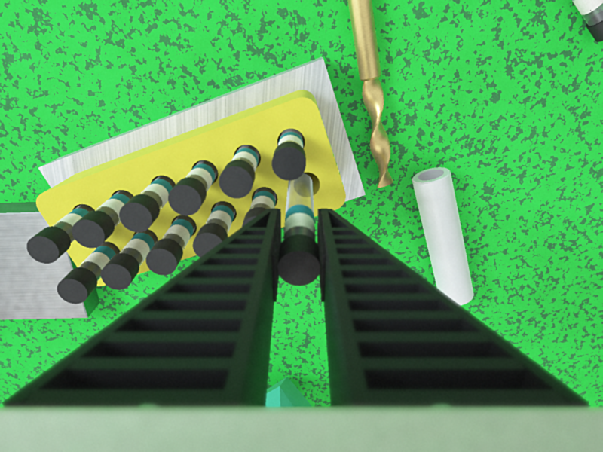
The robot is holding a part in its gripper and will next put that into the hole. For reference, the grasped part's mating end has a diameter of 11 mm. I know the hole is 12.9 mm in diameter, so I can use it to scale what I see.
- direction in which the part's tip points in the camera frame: [0.00, -0.49, 0.87]
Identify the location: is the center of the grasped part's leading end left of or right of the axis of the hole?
left
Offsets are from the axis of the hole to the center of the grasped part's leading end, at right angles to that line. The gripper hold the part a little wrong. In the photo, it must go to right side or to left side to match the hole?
Right side
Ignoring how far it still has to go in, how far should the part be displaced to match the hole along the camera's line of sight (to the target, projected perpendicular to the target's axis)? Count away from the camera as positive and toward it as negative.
+5.7 mm
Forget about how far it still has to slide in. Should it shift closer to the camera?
No
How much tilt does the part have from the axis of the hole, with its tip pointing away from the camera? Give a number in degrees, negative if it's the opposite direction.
-4.9
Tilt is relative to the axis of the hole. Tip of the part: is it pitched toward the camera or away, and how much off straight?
Toward, 4.9°
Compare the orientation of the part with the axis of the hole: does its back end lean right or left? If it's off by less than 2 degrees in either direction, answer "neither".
neither
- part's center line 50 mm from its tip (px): [299, 242]
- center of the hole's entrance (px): [306, 184]
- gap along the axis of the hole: 14.4 mm
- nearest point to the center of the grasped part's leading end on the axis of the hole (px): [307, 195]
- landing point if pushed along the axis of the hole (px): [300, 173]
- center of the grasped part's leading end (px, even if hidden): [300, 183]
